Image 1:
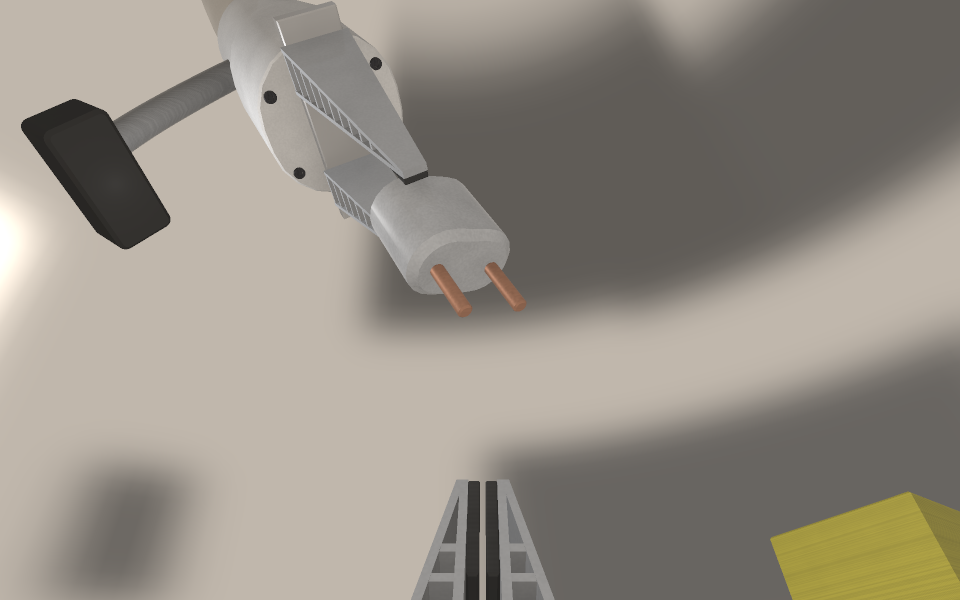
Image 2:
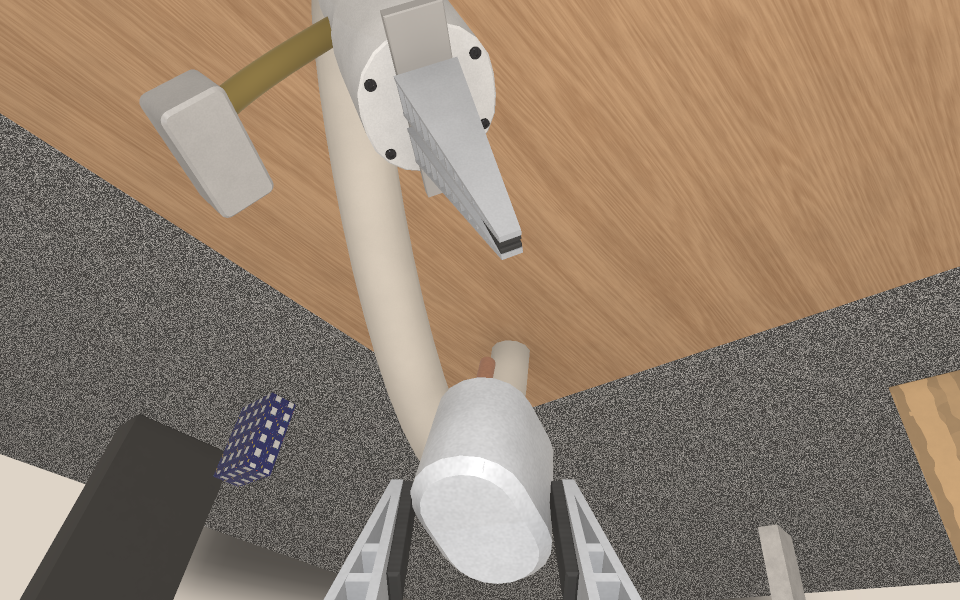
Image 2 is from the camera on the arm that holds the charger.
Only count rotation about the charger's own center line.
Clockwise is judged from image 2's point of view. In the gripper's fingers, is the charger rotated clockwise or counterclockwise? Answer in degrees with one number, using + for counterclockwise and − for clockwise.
26.7
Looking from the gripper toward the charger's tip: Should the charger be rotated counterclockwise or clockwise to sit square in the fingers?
clockwise
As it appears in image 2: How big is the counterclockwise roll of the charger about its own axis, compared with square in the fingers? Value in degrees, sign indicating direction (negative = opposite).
26.7
